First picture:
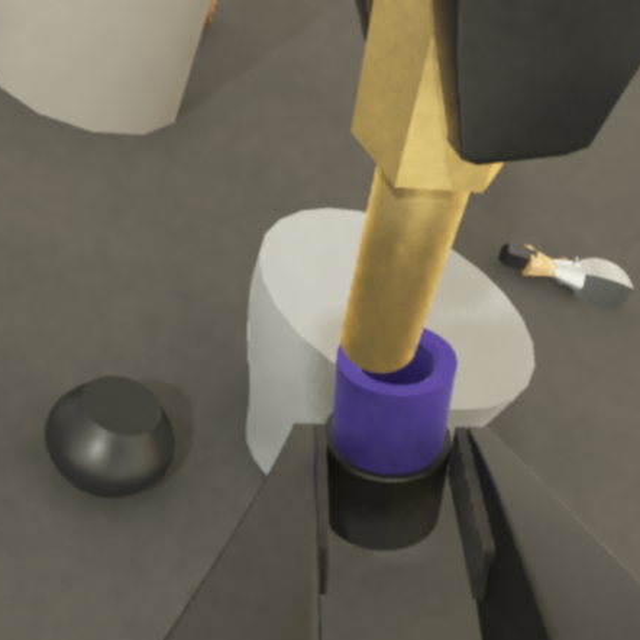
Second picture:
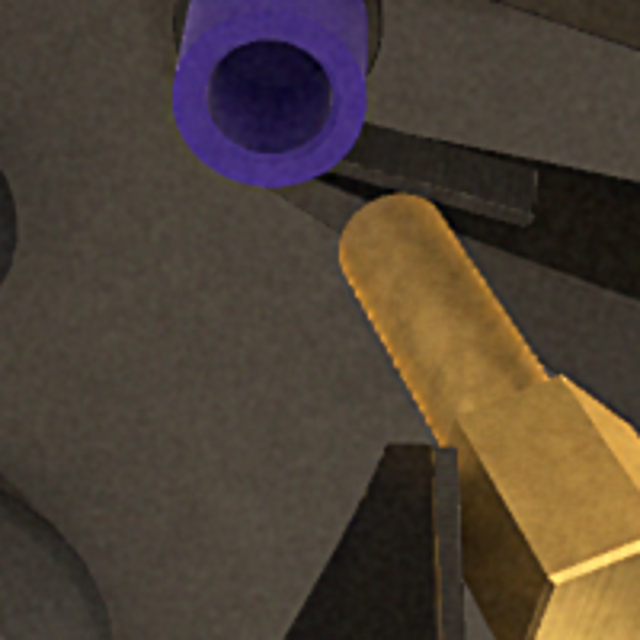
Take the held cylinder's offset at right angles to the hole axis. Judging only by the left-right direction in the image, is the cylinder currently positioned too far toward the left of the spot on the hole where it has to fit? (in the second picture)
No
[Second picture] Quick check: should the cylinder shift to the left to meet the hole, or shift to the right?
It should shift to the left.
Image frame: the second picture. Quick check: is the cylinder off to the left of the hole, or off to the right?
It's off to the right.
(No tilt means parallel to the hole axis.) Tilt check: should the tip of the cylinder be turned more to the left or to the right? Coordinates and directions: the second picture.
right
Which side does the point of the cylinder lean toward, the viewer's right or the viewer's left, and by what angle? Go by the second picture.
The viewer's left, 17°
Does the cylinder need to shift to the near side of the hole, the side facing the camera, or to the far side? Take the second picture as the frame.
near
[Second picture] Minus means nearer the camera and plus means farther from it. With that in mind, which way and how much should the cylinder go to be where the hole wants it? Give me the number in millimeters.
-8 mm
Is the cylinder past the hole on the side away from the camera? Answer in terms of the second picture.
Yes
